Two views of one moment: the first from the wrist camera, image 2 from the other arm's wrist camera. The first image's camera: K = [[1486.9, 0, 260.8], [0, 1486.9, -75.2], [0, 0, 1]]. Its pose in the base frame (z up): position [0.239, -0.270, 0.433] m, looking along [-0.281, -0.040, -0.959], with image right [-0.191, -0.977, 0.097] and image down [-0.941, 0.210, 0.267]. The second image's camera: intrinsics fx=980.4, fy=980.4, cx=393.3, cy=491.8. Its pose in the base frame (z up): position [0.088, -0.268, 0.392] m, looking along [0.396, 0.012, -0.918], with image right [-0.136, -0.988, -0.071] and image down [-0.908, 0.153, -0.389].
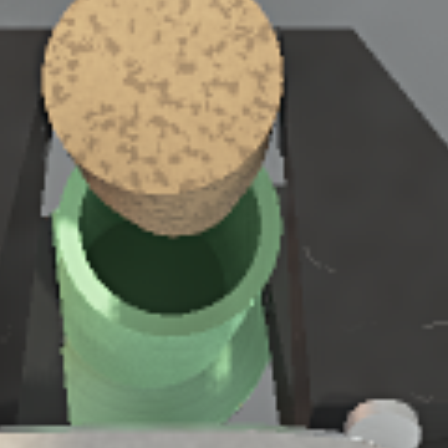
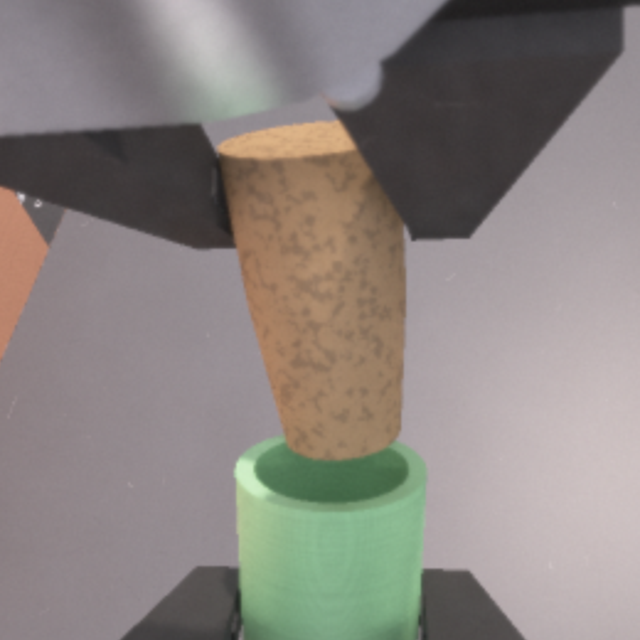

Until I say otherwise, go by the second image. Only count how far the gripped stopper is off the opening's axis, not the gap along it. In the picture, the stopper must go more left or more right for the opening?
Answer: More left
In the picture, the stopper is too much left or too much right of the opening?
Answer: Too much right
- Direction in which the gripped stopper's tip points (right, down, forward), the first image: [-0.02, 0.36, 0.93]
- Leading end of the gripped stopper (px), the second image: [343, 432]
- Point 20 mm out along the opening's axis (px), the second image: [332, 340]
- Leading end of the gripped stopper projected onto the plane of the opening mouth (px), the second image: [343, 449]
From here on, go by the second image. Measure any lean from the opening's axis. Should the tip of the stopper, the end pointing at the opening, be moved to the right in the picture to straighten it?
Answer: No
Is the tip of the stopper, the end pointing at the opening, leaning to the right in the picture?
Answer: Yes
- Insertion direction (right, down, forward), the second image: [-0.03, 0.89, 0.46]
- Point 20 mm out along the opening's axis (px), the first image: [182, 181]
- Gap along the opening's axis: 2.9 mm
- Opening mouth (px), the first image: [170, 222]
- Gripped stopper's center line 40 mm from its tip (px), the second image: [312, 169]
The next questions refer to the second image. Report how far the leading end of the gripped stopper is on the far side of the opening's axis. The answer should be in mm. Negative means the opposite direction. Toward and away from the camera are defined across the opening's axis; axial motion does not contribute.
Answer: 6.5
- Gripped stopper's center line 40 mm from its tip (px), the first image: [164, 85]
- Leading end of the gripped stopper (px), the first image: [176, 166]
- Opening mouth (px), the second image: [331, 467]
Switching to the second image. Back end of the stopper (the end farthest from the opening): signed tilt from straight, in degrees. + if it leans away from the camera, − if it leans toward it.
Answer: -3°
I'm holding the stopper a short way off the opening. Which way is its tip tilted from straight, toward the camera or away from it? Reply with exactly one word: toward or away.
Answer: away
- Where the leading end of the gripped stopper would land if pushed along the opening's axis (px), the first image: [175, 172]
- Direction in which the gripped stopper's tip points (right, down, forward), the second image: [0.08, 0.86, 0.50]
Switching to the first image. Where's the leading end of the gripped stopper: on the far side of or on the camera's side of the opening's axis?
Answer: Far side
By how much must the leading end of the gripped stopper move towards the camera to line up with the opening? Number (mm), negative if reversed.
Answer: 6.6
